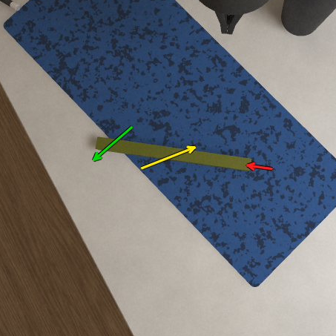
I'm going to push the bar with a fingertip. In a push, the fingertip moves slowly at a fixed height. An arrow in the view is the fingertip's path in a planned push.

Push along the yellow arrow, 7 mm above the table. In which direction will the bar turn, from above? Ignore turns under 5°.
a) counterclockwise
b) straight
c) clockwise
b
